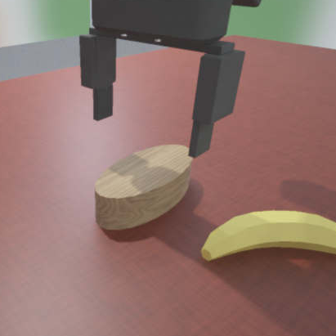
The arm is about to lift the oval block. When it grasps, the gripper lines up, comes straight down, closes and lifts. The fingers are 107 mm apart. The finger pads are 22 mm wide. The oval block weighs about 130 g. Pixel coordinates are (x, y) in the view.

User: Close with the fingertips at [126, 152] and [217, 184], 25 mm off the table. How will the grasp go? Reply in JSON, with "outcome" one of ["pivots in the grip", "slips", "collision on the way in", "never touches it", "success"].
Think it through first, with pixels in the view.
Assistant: Way in: clear.
The fingers overlap it by 10 mm from their tips.
Width at the pads: 57 mm
Once gripped, the pads press on it about 5° from head-on.
Weight: about 130 g
Center of mass: [146, 183], 29 mm horizontally from the middle of where it's gripped
The pads can hold that.
Answer: {"outcome": "success"}
